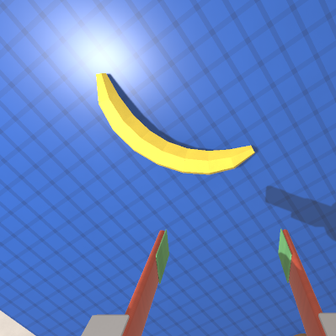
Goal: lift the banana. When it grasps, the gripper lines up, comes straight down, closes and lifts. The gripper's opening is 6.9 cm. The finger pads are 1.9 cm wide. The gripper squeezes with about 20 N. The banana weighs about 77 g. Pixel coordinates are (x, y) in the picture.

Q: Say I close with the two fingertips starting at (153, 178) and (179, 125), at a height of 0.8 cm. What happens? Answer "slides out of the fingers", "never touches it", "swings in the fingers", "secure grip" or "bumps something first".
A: secure grip
